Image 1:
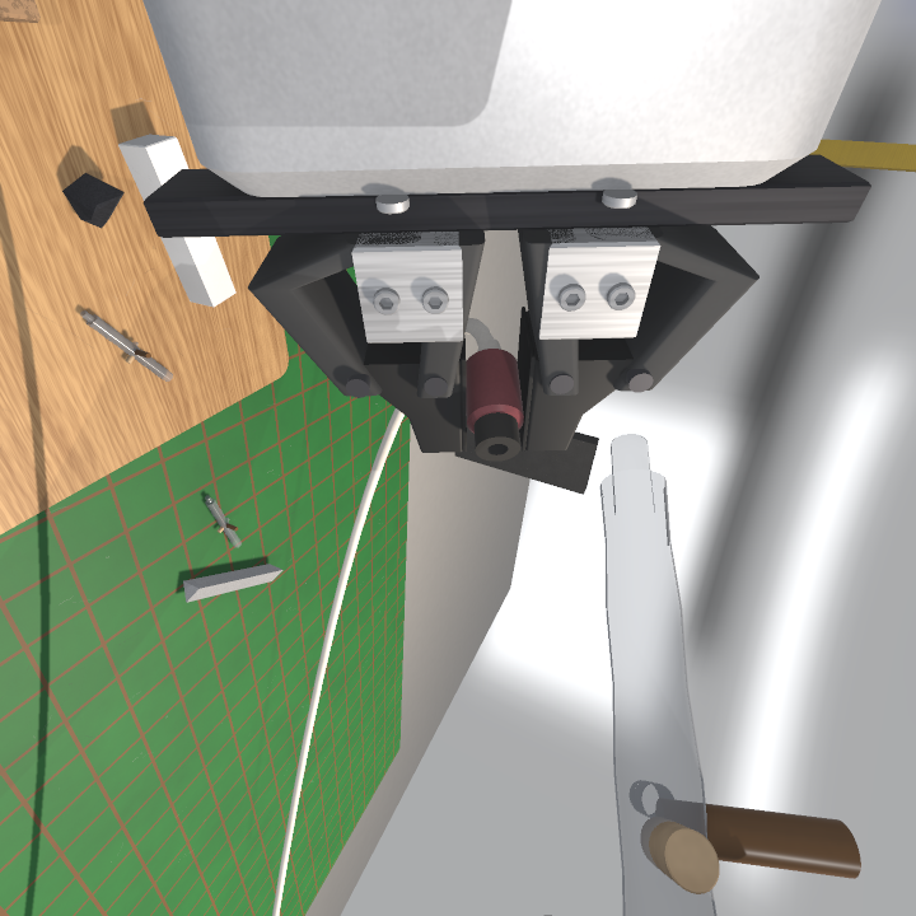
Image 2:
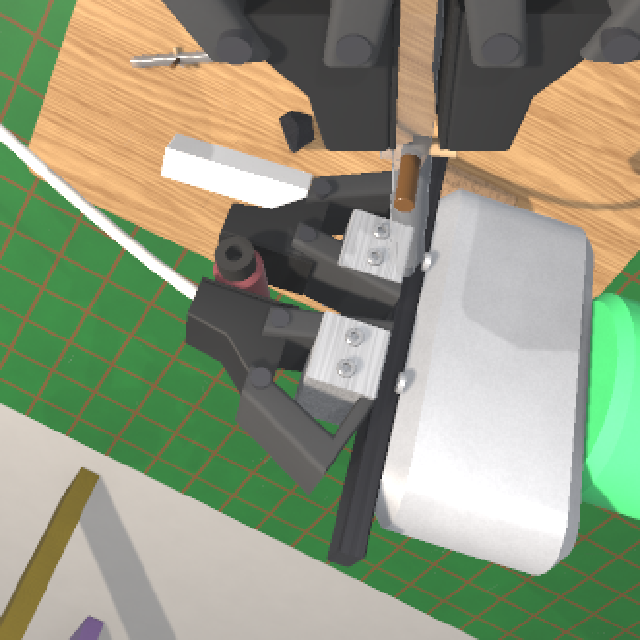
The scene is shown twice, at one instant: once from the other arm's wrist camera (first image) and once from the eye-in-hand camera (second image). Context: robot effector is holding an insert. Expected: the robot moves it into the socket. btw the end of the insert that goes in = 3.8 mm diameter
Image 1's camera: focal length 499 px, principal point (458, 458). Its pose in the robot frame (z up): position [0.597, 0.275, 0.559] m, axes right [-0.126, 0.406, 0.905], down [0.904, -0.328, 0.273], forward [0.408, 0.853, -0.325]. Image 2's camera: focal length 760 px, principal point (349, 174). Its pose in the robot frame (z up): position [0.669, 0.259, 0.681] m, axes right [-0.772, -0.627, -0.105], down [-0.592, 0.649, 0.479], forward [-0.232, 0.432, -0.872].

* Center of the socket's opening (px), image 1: (497, 449)
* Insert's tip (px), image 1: (628, 443)
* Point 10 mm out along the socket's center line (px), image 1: (501, 491)
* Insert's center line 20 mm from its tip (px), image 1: (644, 634)
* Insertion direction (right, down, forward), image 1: [-0.03, -0.85, 0.53]
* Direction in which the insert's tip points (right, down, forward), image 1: [0.10, -0.86, 0.50]
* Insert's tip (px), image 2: (405, 269)
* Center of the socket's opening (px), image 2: (234, 253)
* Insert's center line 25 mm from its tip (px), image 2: (410, 184)
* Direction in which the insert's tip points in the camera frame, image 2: [0.02, 0.69, 0.73]
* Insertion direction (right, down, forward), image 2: [0.02, 0.58, 0.81]
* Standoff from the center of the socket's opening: 27.4 mm
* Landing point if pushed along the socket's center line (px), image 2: (400, 328)
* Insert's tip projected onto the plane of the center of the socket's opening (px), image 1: (586, 277)
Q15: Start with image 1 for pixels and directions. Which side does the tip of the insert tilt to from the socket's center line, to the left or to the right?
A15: Right
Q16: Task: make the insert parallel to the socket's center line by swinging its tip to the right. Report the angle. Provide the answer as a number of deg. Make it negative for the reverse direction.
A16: -8
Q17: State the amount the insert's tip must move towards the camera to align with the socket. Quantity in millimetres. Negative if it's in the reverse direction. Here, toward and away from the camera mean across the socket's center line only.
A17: -40.2
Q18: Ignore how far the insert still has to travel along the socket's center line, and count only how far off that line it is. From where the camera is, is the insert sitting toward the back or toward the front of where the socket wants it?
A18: front
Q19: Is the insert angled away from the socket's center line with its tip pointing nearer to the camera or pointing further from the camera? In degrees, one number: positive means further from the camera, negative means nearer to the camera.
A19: 0
